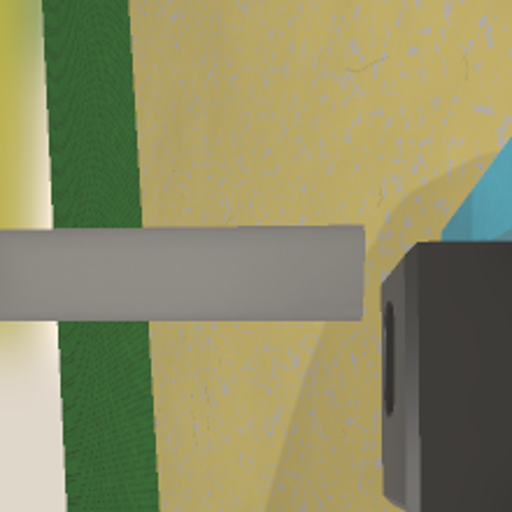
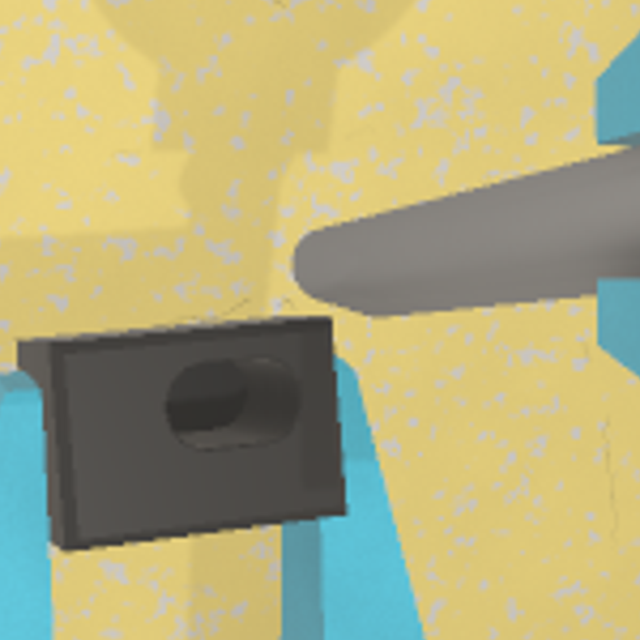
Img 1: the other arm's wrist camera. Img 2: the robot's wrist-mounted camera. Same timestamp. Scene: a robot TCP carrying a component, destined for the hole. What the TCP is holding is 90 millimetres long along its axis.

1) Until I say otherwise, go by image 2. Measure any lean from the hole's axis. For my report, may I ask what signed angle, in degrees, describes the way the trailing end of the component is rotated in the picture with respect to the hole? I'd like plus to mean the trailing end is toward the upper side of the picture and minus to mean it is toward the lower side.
+3°
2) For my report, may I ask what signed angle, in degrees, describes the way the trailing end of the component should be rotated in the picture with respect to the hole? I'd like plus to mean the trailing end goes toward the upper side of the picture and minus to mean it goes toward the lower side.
-3°
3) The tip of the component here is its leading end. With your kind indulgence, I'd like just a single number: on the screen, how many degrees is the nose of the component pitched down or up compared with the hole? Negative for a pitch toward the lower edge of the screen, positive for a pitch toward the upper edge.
-3°
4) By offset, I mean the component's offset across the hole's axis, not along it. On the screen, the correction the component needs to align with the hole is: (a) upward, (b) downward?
(b) downward
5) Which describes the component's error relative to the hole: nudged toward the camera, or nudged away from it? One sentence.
It's nudged away from the camera.
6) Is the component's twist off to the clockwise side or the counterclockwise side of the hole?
clockwise
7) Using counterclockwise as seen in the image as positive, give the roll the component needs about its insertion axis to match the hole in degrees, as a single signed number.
21
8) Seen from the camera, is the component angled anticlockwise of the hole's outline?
No
